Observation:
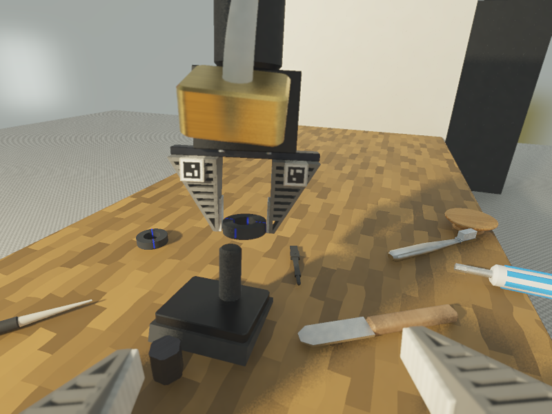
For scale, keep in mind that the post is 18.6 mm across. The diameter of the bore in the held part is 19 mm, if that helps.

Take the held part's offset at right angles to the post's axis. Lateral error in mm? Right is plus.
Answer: 11.3 mm

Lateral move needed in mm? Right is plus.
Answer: -11.3 mm

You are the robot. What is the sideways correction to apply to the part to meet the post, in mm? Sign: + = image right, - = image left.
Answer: -11.3 mm

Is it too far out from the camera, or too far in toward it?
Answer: Too far out from the camera, 3.8 mm.

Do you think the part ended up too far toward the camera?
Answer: No

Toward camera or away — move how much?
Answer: 3.8 mm toward the camera.
